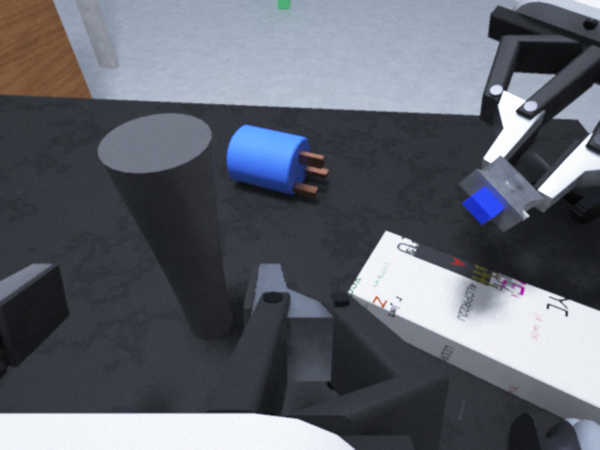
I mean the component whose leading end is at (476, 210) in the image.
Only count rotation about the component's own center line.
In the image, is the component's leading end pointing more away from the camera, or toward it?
Toward

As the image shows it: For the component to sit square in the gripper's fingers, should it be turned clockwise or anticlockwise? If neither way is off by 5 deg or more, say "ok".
Anticlockwise
